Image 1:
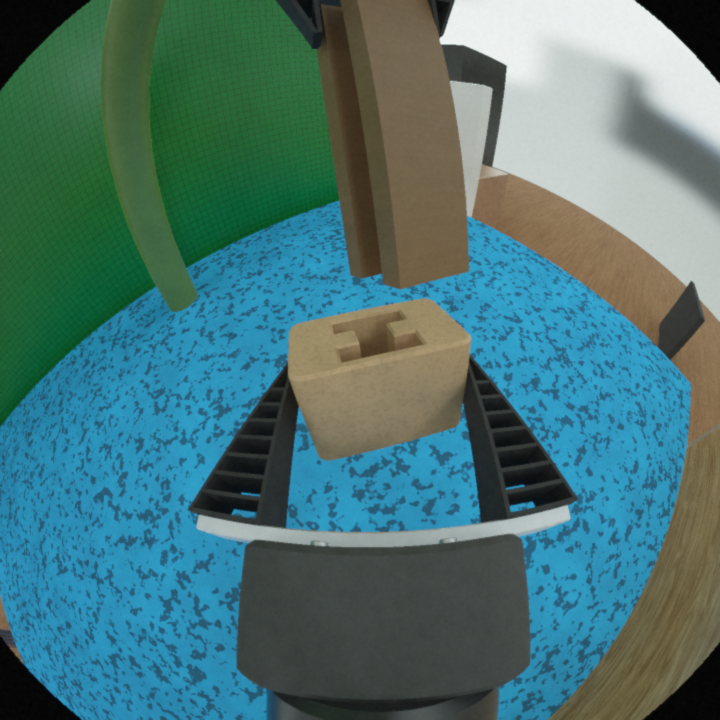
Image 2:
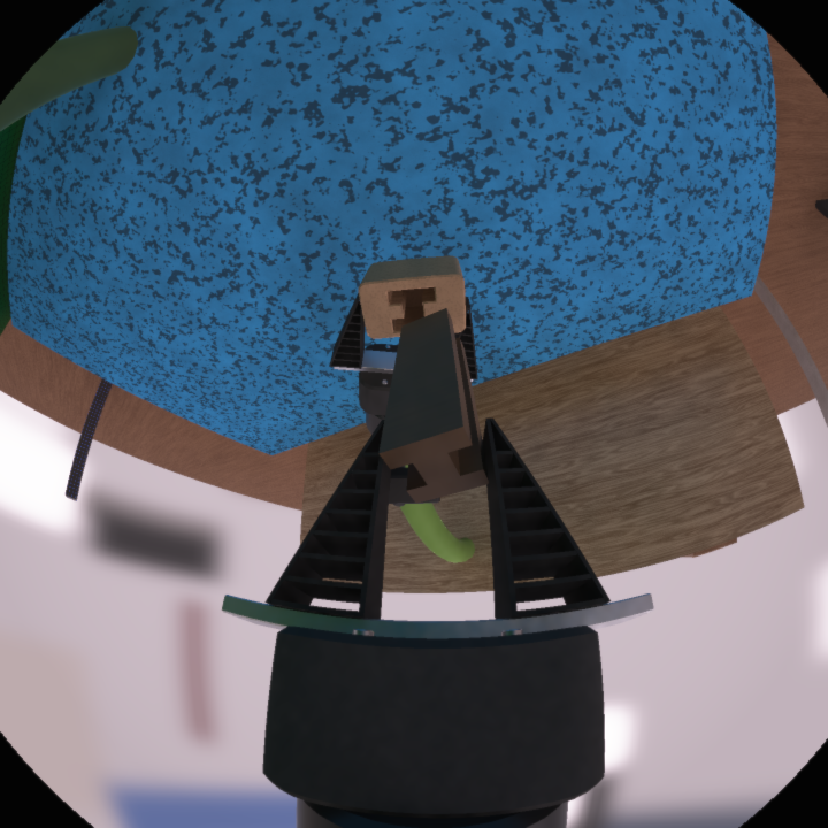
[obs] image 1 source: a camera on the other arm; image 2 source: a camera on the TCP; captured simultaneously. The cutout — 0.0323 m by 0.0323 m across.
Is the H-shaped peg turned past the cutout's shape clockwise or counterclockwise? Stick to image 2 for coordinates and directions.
counterclockwise
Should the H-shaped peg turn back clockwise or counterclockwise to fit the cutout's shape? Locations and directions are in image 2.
clockwise
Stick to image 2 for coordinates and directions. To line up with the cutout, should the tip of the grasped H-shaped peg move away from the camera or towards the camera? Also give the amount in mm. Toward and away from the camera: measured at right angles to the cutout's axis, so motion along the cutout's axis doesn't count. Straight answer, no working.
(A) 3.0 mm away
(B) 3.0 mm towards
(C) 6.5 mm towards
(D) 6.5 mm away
C
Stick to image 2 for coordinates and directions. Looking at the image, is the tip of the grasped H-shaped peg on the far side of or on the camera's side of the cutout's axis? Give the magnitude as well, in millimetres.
6.5 mm to the far side
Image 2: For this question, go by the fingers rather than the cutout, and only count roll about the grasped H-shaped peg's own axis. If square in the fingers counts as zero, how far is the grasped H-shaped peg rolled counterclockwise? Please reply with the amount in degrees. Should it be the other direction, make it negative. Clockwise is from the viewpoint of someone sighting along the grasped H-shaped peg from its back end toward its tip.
22
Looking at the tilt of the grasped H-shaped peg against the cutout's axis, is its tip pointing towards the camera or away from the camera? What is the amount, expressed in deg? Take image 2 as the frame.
5° away
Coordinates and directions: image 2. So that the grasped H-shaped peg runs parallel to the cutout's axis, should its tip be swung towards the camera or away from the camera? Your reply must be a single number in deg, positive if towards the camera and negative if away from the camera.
5
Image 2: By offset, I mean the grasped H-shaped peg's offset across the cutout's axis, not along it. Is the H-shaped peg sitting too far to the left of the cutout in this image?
No
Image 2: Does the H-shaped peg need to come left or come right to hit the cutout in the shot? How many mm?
Left, 14.6 mm
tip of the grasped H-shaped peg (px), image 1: (408,272)
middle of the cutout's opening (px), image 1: (373,331)
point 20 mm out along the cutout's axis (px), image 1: (368,287)
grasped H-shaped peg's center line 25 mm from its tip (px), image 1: (401,203)
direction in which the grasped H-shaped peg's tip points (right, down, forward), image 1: [0.13, 0.85, 0.50]
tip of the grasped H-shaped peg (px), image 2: (433,337)
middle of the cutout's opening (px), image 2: (413,310)
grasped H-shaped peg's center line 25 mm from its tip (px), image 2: (434,354)
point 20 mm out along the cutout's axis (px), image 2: (411,323)
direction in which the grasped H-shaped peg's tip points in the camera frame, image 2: [0.03, -0.62, 0.79]
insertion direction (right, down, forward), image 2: [0.03, -0.69, 0.72]
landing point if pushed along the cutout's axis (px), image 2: (433,319)
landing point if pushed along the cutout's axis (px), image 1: (411,334)
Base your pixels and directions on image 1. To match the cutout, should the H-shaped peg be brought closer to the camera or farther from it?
Farther
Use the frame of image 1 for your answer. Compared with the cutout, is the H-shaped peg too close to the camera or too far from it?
Too close
